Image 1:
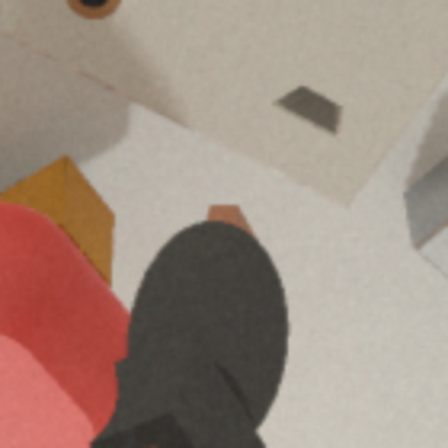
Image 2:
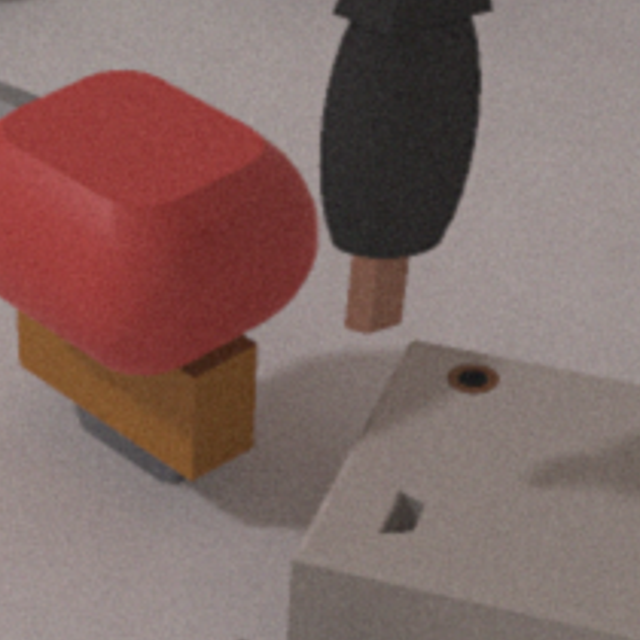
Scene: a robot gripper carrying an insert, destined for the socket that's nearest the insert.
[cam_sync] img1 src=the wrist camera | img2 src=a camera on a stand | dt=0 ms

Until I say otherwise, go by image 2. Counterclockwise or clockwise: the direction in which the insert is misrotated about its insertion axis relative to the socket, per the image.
clockwise

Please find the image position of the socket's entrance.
(405, 513)

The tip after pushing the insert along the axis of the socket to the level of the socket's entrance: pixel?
(364, 469)

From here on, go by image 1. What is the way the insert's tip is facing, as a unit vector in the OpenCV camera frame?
[0.16, -0.68, 0.72]

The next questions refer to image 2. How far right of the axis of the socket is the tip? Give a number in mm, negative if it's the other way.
-5.4

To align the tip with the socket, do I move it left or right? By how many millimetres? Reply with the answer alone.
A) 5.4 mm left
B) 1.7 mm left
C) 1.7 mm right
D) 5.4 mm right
D

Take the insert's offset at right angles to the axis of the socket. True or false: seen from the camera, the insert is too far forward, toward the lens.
False

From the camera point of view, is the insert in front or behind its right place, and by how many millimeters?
Behind, 8.2 mm

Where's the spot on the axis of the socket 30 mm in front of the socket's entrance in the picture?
(428, 290)

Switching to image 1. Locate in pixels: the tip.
(237, 226)

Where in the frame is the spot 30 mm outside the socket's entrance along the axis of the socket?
(328, 256)

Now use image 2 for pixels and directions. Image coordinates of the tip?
(376, 325)

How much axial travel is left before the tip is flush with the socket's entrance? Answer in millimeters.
20.1 mm

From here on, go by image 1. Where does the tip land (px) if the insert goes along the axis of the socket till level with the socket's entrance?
(234, 131)

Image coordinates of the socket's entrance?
(313, 108)

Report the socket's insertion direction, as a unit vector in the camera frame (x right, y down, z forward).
[0.01, -0.74, 0.67]

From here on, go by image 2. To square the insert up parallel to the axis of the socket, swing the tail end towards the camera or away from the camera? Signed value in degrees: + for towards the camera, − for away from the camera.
10

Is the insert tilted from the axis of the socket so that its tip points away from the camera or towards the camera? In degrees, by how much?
Towards, 10 deg

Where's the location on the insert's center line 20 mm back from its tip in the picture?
(396, 150)

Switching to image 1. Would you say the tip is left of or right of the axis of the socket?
Left

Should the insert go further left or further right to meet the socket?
right
